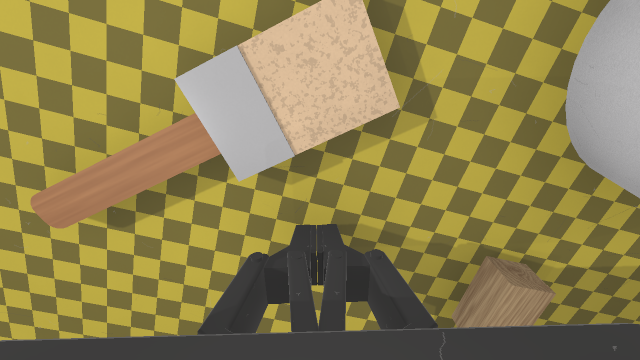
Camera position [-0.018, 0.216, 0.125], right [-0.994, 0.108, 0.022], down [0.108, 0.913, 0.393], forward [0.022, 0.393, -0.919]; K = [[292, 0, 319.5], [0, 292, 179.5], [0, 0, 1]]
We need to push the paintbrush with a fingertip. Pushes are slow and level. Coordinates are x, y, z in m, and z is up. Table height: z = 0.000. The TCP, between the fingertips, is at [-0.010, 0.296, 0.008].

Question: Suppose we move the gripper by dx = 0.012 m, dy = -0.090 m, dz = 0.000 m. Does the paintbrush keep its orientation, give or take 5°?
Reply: No

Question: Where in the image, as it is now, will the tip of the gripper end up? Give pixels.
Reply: [255, 32]

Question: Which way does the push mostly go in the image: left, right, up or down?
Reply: up

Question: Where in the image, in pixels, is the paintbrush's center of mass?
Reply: [226, 123]

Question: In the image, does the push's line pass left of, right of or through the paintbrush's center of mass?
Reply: Right of it
